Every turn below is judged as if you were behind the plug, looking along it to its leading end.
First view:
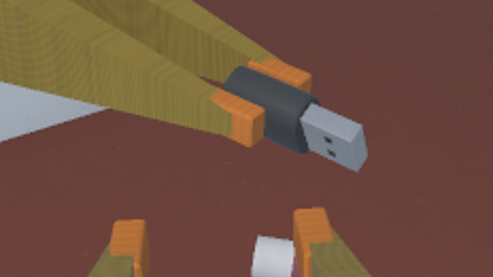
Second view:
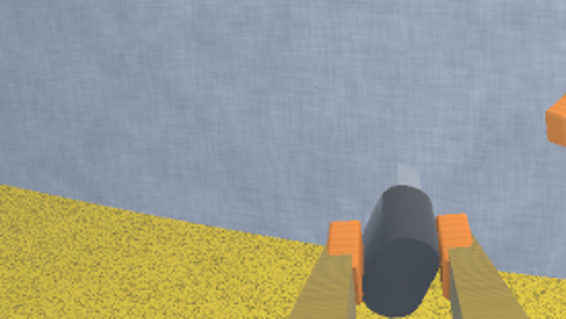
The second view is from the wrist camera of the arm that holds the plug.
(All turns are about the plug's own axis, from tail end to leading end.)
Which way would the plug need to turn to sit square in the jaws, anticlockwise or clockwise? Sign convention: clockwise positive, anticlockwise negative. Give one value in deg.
-26
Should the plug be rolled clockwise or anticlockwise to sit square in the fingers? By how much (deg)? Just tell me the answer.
Anticlockwise, 26 deg
